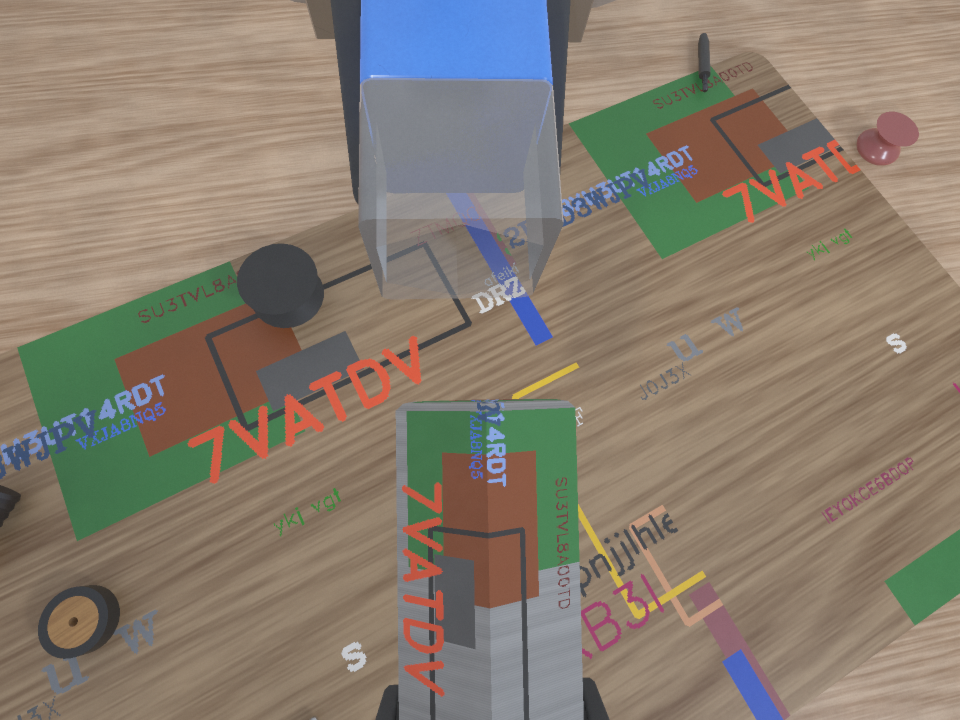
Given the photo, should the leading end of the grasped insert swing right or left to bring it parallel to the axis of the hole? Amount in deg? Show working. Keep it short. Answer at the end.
Leading end at (484, 401)
50 mm back along its center line: (489, 662)
If it were straight, that would be at (496, 682)
The difference has a component of 5.0 px left
At about 5.44 px/mm, that's 5.0 / 5.44 = 0.9 mm
Its tail end leans asin(0.9 / 50) = 1° that way, so its leading end points right
So: left, 1°
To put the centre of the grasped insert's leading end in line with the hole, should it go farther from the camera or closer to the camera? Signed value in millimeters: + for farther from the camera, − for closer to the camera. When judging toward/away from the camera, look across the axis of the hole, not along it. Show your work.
Leading end at (484, 401), hole at (459, 265)
Gap along the axis ≈ 33.0 mm
Pushed straight in, it lands at (478, 245)
Its miss has a component of 19.5 px closer to the camera
Scale that way ≈ 1.86 px/mm
Offset = 19.5 / 1.86 = 10.5 mm
So: +10.5
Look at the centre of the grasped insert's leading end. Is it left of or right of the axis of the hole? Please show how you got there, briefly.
Leading end at (484, 401), hole at (459, 265)
Gap along the axis ≈ 33.0 mm
Pushed straight in, it lands at (478, 245)
Its miss has a component of 19.7 px right
Scale that way ≈ 4.58 px/mm
Offset = 19.7 / 4.58 = 4.3 mm
So: right
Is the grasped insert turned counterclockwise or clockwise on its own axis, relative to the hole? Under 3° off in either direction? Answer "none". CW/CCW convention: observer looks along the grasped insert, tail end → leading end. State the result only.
counterclockwise
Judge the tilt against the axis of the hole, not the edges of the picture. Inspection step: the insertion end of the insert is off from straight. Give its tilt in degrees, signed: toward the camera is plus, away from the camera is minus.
10°
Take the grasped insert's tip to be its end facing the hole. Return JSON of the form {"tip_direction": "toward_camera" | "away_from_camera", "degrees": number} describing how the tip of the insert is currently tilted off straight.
{"tip_direction": "toward_camera", "degrees": 10}
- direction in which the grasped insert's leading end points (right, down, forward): [-0.02, -1.00, 0.05]
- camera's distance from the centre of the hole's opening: 12.9 cm
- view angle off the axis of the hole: 67°
